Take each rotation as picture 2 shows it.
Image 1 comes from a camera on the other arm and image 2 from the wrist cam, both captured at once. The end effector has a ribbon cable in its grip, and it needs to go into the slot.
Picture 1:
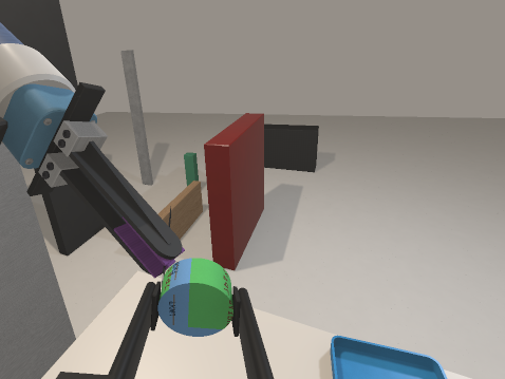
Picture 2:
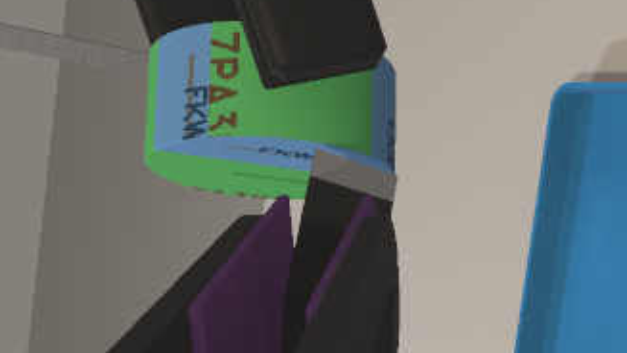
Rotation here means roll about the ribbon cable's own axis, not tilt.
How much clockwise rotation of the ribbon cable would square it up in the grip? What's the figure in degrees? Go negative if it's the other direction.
-30
